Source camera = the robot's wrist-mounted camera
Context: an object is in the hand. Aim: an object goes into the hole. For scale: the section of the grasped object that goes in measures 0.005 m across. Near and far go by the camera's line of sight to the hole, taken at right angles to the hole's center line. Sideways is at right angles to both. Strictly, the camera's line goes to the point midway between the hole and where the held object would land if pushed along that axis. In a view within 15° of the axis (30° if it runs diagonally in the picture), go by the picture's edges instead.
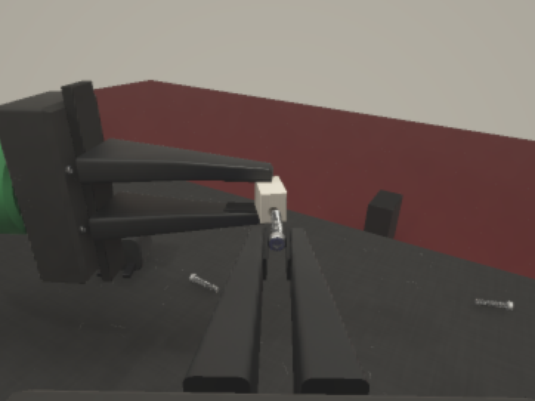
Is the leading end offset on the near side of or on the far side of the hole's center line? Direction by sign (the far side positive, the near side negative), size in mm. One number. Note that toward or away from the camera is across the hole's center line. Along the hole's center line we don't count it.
-2.0
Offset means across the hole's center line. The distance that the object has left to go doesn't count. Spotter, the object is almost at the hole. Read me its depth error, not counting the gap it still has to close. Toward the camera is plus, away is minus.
+2.0 mm
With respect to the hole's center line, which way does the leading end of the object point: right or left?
right
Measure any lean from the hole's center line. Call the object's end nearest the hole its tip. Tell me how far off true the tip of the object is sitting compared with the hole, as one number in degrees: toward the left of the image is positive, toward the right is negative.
-9°
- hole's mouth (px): (273, 211)
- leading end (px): (276, 214)
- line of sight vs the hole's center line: 27°
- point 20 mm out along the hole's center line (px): (280, 229)
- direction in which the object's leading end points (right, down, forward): [0.00, -0.44, 0.90]
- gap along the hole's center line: 7.6 mm
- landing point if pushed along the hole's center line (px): (273, 207)
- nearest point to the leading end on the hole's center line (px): (276, 218)
